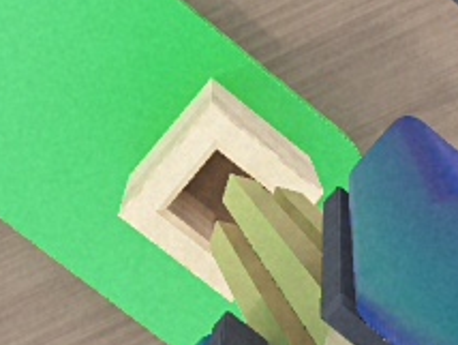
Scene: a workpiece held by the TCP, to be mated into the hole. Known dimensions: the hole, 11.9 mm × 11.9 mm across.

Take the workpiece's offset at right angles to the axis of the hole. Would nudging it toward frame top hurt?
Yes

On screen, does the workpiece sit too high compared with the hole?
Yes

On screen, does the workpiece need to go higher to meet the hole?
No

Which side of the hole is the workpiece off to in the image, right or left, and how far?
Right, 4 mm

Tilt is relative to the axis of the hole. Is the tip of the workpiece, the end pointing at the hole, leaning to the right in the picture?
No

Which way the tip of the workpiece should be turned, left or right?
It should be turned to the right.

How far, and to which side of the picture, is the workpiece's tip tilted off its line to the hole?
7° to the left

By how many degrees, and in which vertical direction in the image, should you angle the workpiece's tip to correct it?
3° up

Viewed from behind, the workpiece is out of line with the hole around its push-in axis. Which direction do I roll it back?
Clockwise

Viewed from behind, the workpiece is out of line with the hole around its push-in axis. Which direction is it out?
Counterclockwise

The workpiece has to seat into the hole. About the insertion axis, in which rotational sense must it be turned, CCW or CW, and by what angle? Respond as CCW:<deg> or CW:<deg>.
CW:23
